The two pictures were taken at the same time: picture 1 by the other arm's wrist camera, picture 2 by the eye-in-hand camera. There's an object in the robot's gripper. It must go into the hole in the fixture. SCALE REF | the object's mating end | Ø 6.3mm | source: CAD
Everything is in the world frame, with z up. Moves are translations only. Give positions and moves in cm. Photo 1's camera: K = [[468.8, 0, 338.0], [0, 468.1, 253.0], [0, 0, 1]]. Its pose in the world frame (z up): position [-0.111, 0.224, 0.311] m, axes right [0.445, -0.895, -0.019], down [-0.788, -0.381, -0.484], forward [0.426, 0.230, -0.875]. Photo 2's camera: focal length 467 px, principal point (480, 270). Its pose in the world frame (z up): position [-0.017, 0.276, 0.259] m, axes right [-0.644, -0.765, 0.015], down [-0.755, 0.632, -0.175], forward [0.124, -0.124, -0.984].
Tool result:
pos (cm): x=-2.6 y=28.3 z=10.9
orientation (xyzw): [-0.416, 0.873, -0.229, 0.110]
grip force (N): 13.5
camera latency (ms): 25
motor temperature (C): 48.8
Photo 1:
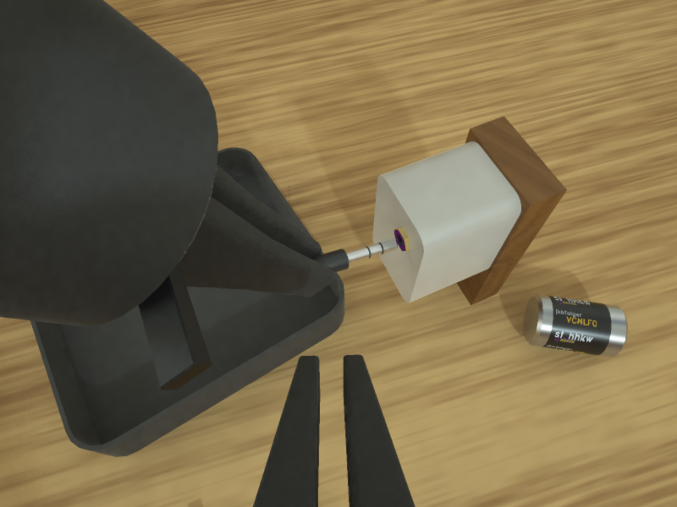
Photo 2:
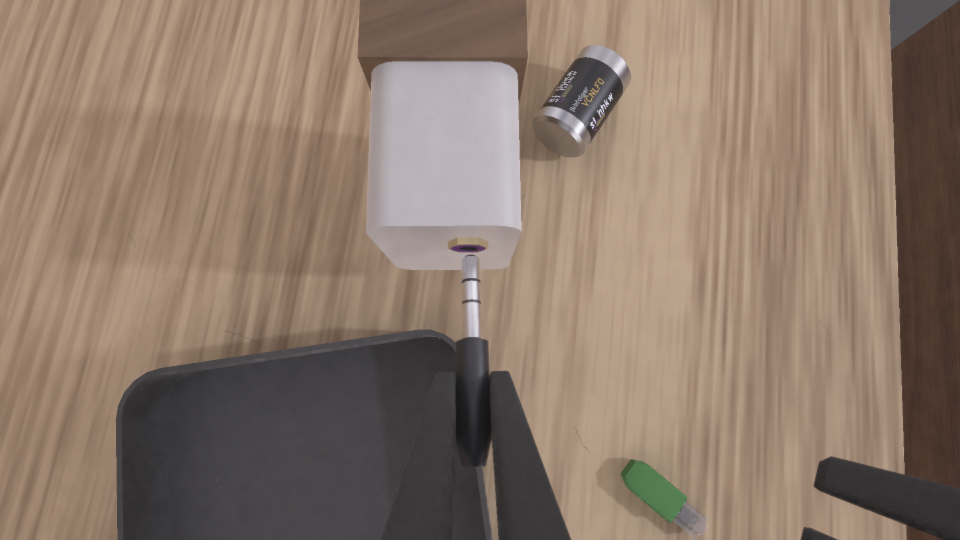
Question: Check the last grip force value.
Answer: 13.5 N
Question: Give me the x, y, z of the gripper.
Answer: x=-2.6 y=28.3 z=10.9
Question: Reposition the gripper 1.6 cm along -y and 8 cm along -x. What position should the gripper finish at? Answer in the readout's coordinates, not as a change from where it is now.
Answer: x=-10.6 y=26.7 z=10.9
